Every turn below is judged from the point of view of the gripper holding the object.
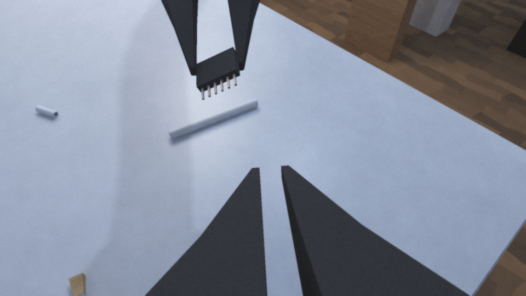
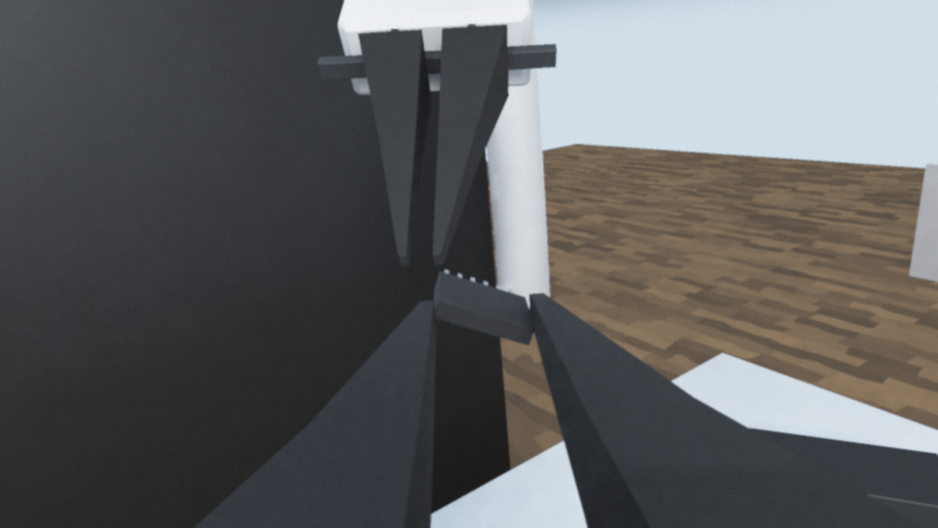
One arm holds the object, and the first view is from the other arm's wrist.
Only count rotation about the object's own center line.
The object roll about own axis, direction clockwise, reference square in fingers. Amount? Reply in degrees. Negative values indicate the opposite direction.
22
